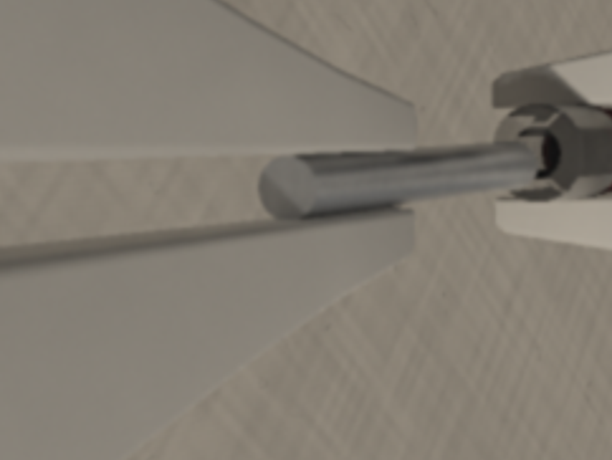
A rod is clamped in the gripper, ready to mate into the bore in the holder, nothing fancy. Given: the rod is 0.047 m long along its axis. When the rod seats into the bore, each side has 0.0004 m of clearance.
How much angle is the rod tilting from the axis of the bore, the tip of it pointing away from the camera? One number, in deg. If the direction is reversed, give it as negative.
-1
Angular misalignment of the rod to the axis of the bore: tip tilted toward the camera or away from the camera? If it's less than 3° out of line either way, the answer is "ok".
ok
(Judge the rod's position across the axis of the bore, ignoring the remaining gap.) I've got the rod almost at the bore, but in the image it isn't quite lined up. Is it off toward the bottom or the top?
bottom
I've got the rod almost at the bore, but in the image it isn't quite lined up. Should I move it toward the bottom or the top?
top
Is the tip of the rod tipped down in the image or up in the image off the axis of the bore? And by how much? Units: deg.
1° up
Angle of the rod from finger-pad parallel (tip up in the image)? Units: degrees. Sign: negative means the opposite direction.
+1
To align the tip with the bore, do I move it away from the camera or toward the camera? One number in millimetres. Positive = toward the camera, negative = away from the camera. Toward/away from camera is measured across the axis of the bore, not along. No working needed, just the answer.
+0.4
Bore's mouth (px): x=535, y=153
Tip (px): x=515, y=164
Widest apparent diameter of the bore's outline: 54 px
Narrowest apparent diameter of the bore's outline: 50 px
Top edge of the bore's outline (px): x=534, y=126
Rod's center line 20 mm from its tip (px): x=437, y=172
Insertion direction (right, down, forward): [0.37, -0.03, 0.93]
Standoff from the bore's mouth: 5.3 mm
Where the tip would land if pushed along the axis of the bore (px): x=532, y=163
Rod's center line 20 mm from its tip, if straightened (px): x=438, y=169
